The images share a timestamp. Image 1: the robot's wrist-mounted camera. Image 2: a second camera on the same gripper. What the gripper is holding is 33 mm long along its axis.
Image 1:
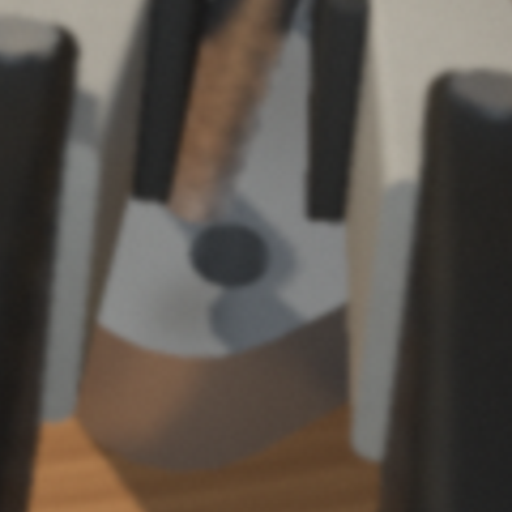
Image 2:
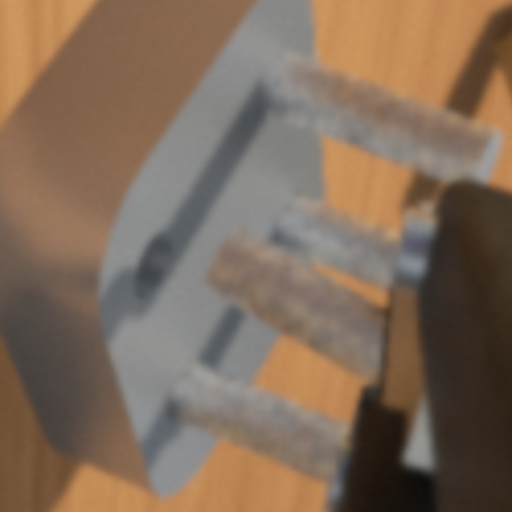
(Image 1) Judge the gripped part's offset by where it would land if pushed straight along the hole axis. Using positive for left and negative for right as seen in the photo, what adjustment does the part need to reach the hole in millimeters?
-3.3 mm
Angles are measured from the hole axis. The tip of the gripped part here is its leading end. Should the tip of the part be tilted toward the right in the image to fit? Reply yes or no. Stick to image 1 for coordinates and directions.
yes
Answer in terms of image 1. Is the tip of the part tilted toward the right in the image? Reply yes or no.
no
